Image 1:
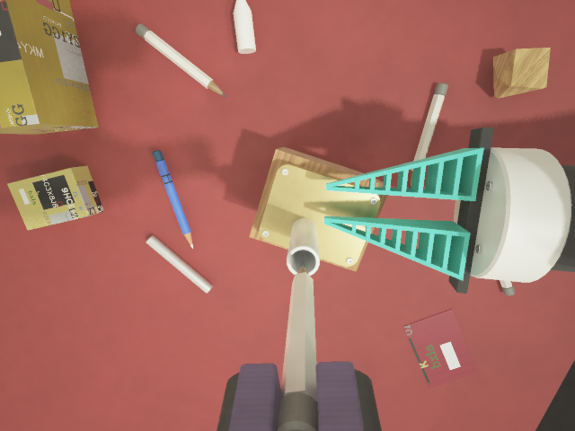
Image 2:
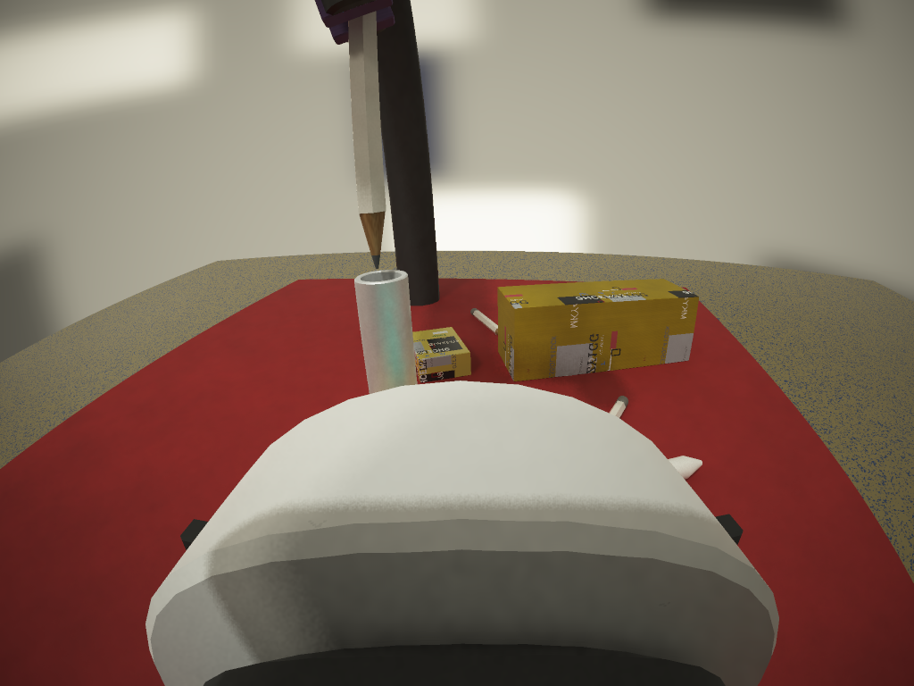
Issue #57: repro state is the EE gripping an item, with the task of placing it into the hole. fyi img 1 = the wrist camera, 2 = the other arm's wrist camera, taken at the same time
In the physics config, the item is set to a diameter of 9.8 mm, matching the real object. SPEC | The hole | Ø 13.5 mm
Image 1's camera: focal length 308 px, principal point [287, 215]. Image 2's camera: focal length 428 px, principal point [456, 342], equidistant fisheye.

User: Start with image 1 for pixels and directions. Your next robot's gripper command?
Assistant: It's lined up and straight, so push it straight in.
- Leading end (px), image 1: [303, 265]
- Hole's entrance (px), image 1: [303, 262]
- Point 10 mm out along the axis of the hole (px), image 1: [302, 269]
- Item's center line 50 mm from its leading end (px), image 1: [301, 320]
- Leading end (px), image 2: [377, 268]
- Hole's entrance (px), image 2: [380, 275]
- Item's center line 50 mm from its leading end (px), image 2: [365, 112]
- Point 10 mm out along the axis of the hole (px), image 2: [378, 245]
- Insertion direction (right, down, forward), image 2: [0.04, 0.92, 0.39]
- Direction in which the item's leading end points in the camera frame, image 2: [0.04, 0.92, 0.39]
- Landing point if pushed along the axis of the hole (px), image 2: [377, 276]
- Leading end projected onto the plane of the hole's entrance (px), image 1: [303, 263]
